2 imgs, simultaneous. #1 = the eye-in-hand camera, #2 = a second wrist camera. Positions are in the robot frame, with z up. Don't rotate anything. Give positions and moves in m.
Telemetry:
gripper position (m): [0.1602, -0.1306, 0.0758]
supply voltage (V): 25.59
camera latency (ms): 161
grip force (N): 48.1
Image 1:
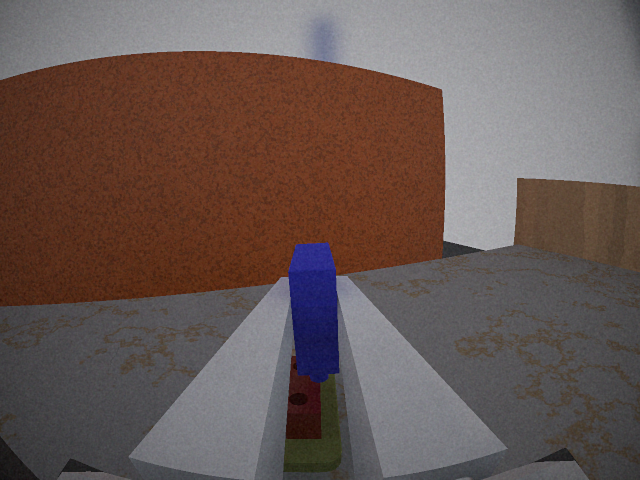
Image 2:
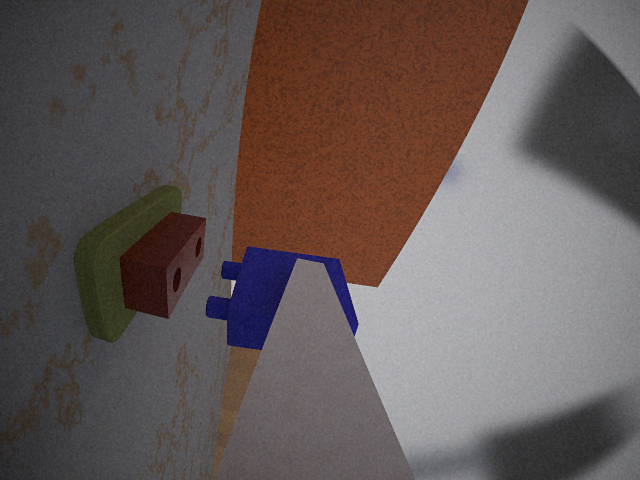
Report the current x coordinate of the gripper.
0.1602 m
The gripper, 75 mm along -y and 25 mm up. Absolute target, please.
[0.1602, -0.2056, 0.1008]
